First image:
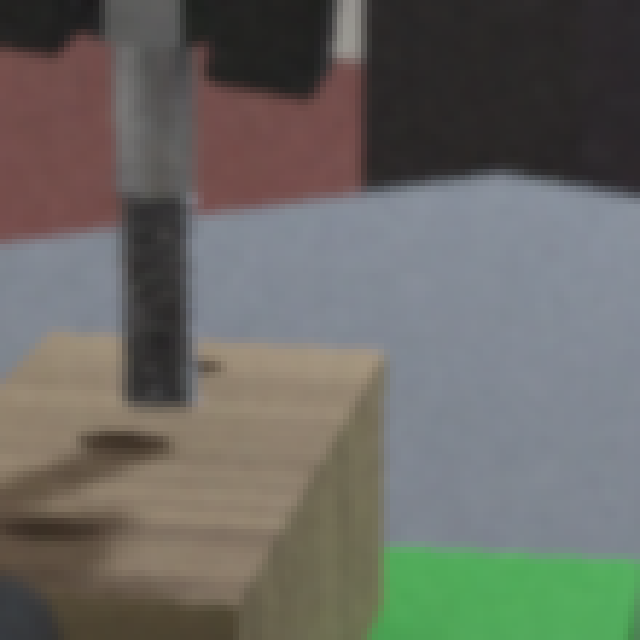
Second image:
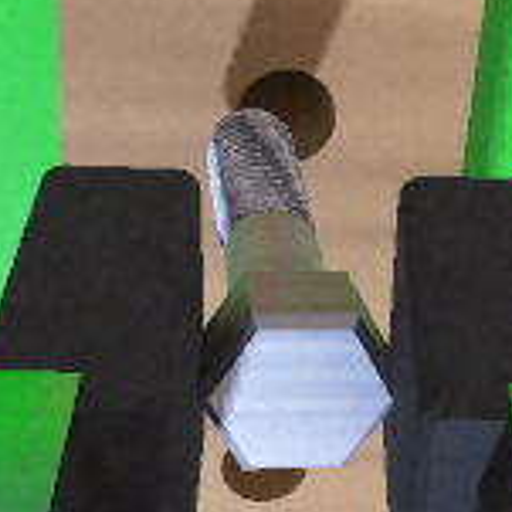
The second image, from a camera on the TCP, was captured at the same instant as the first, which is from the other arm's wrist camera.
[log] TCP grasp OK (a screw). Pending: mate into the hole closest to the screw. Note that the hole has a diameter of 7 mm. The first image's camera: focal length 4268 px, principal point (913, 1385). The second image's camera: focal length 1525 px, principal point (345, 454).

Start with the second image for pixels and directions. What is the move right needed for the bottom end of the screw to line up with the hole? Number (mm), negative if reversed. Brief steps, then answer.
Leading end at (249, 148), hole at (286, 117)
Gap along the axis ≈ 2.8 mm
Pushed straight in, it lands at (246, 131)
Its miss has a component of 41.6 px left
Scale that way ≈ 14.44 px/mm
Offset = 41.6 / 14.44 = 2.9 mm
=> 2.9

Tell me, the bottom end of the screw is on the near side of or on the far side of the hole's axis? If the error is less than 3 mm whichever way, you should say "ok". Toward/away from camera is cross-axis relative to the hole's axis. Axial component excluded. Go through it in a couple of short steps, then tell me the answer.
The second image: leading end at (249, 148), hole at (286, 117)
The first image: leading end at (160, 403), hole at (122, 440)
Let g be the gap along the axis, d the offset away from the second image's camera, and s the offset to the right in the second image
s ≈ -2.9 mm
In the second image it looks 1.4 mm out along the axis: 0.4 g + 0.91 d + 0.03 s = 1.4
In the first image it looks 2.9 mm out along the axis: 0.98 g + 0.21 d - 0.02 s = 2.9
Solving: g = 2.8 mm, d = 0.4 mm
=> ok

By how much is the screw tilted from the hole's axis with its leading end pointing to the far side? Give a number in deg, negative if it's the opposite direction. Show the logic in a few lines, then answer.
Leading end at (249, 148)
30 mm back along its center line: (297, 381)
If it were straight, that would be at (295, 389)
The difference has a component of 8.0 px to the near side
At about 16.09 px/mm, that's 8.0 / 16.09 = 0.5 mm
Its tail end leans asin(0.5 / 30) = 1° that way, so its leading end points to the far side
=> 1
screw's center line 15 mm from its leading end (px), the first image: (156, 200)
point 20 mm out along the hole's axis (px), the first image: (118, 169)
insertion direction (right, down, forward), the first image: [-0.06, 0.91, 0.41]
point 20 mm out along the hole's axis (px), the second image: (319, 254)
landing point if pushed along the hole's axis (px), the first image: (160, 440)

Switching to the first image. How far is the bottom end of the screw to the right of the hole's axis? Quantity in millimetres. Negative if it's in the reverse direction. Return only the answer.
2.8
